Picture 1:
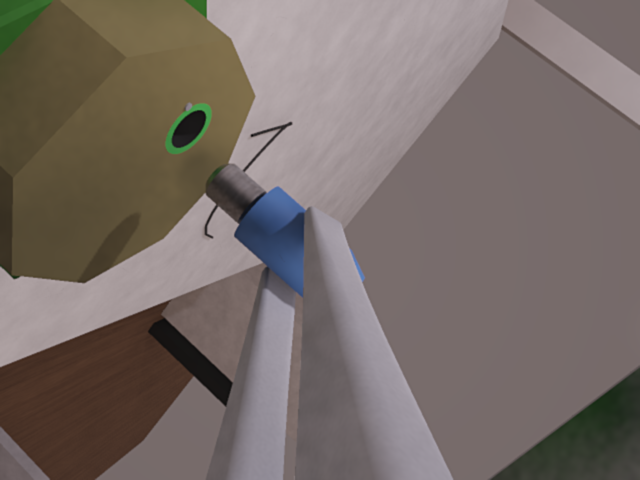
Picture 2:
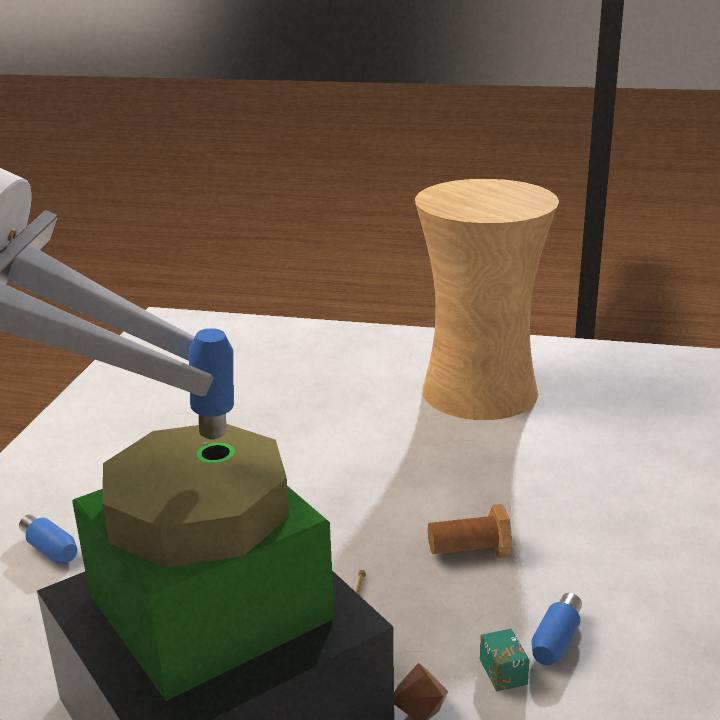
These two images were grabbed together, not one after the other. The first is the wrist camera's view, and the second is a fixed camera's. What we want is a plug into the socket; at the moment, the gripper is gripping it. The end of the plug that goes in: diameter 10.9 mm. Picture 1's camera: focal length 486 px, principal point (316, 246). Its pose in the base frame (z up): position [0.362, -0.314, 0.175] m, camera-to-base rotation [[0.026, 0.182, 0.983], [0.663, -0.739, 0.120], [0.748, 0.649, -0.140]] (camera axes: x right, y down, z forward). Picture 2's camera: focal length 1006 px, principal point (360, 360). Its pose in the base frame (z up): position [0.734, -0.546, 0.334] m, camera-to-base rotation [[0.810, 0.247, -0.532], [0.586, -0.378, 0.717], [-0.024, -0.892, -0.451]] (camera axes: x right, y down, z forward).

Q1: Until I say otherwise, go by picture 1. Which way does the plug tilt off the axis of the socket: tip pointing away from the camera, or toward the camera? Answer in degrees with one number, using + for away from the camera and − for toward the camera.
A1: -6
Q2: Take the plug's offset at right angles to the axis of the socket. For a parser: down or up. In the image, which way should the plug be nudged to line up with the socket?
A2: up
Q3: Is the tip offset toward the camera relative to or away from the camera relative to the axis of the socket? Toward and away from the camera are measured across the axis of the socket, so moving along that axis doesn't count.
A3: away
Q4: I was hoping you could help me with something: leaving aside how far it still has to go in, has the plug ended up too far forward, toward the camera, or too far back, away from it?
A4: back
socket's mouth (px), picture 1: (189, 129)
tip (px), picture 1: (216, 175)
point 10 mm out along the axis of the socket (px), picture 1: (217, 154)
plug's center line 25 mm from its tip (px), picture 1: (289, 240)
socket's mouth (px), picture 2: (215, 452)
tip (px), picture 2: (212, 434)
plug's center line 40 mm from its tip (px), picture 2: (210, 347)
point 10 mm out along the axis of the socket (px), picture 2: (213, 431)
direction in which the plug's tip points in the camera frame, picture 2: [-0.06, 0.87, 0.50]
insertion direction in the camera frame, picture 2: [0.02, 0.89, 0.45]
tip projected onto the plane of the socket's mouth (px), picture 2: (215, 459)
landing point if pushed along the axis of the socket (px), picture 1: (182, 146)
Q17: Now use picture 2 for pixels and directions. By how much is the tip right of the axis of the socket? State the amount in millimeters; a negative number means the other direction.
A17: -0.4
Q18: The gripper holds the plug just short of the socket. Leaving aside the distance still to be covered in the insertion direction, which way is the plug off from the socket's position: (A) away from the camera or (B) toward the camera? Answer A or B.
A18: B
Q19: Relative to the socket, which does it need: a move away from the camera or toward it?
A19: away
